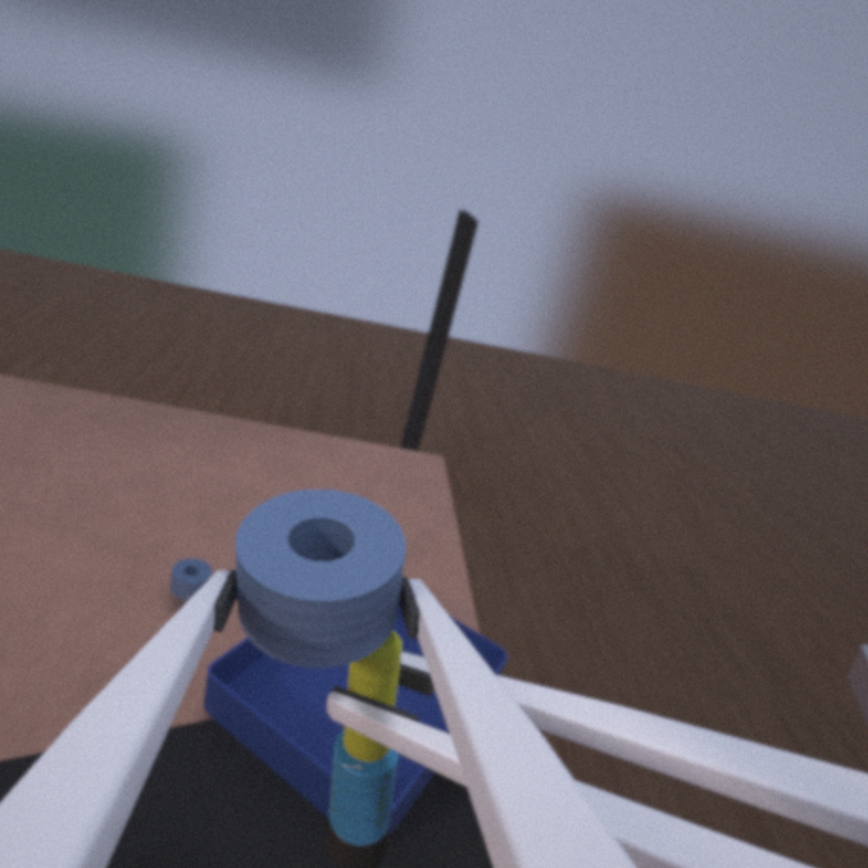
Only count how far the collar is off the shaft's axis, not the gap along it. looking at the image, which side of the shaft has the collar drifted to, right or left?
left
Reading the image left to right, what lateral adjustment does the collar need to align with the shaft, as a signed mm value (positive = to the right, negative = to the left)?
+13.6 mm
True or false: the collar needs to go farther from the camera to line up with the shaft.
True
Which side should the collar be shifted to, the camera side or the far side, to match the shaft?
The far side, 2.7 mm.
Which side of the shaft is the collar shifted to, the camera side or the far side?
The camera side, 2.7 mm.
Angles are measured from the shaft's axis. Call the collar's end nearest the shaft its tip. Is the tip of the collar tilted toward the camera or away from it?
away
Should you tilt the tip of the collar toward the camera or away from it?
toward
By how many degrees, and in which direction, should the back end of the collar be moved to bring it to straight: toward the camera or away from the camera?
7.0°, away from the camera
